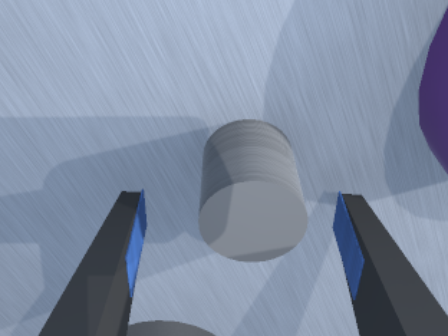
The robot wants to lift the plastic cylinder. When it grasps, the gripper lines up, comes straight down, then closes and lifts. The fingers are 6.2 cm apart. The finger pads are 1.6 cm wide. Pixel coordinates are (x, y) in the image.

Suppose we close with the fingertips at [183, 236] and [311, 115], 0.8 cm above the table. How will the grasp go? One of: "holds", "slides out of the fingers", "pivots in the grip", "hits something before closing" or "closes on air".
holds
